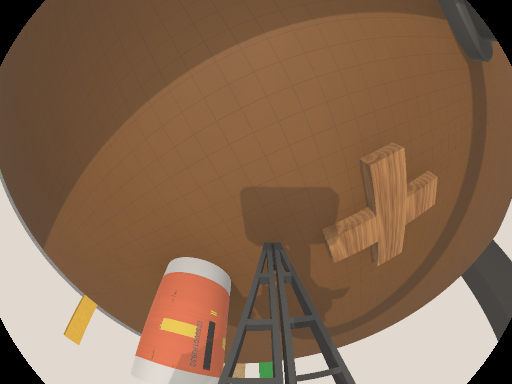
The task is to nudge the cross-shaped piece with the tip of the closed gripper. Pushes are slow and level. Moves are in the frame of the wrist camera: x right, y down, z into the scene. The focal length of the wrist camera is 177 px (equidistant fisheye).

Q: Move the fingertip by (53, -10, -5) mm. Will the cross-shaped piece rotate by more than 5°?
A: No
